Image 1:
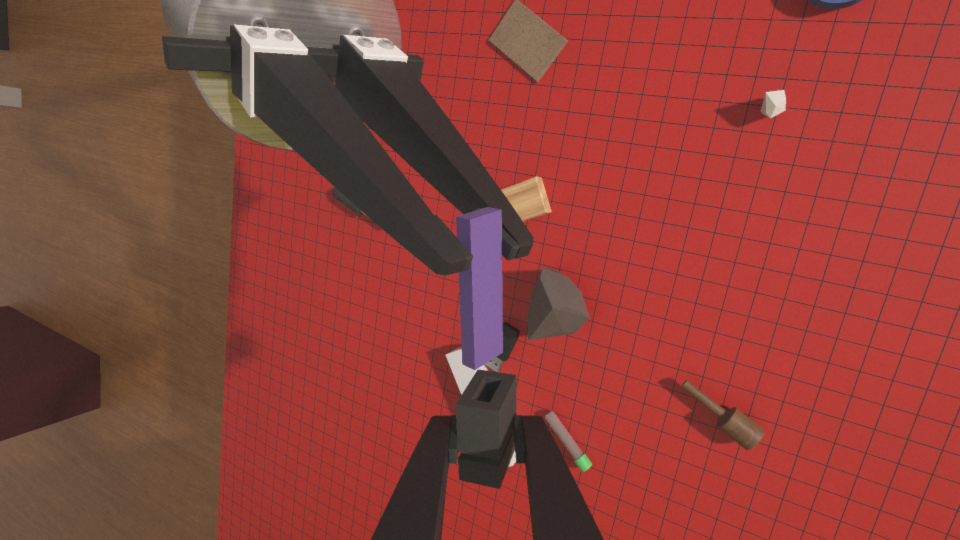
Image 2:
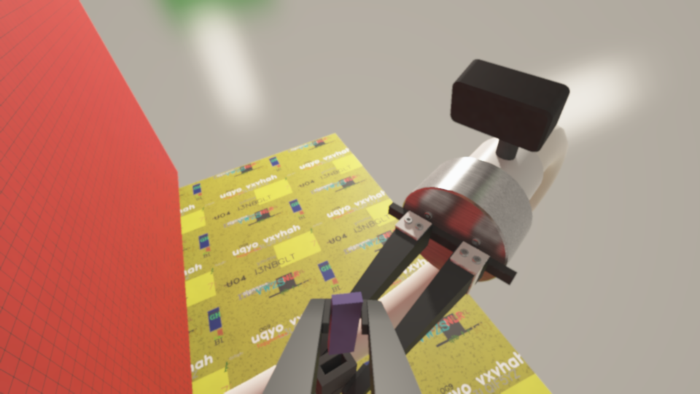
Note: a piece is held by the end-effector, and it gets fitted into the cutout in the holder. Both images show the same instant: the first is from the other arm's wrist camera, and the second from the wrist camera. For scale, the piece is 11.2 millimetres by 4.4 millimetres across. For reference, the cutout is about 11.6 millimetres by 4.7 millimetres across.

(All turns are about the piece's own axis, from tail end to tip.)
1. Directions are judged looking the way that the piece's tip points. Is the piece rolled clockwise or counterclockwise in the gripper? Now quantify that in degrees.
counterclockwise, 10°
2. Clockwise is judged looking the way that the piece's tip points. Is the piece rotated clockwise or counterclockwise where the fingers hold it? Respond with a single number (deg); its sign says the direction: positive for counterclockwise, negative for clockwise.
10
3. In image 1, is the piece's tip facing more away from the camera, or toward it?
away
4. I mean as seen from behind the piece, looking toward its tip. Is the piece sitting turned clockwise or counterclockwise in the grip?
counterclockwise
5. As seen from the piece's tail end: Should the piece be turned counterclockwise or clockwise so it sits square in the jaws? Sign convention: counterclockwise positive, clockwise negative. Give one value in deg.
-10
